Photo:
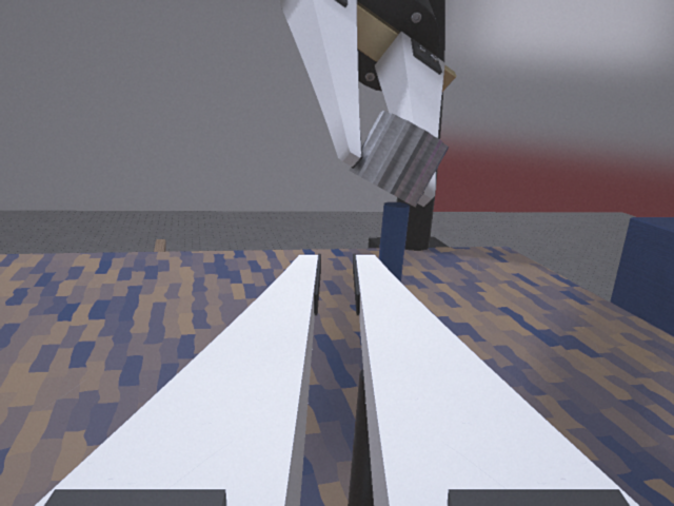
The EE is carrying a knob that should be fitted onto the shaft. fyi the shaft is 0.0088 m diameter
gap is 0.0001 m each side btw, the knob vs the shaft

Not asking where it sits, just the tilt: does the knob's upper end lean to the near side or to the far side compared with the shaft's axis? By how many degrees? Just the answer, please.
11° to the far side
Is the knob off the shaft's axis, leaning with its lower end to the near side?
yes
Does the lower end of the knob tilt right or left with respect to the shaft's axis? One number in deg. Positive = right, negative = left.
-24
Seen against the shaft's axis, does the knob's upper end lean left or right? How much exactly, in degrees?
24° right
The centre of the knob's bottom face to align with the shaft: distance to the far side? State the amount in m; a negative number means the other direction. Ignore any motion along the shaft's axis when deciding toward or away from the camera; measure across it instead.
0.003
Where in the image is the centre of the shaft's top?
(396, 204)
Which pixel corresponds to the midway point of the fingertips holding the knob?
(388, 180)
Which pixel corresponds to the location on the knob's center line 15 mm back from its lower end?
(404, 148)
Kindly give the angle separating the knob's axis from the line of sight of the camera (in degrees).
90
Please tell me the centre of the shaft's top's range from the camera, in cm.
18.4 cm
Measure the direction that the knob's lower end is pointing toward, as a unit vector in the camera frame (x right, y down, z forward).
[-0.48, 0.87, 0.14]
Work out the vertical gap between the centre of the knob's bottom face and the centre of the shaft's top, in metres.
0.006
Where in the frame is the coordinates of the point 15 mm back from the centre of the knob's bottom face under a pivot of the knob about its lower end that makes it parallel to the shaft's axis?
(386, 143)
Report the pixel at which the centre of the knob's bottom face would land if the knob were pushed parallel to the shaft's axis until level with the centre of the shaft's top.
(380, 205)
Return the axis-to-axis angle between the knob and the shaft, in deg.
26
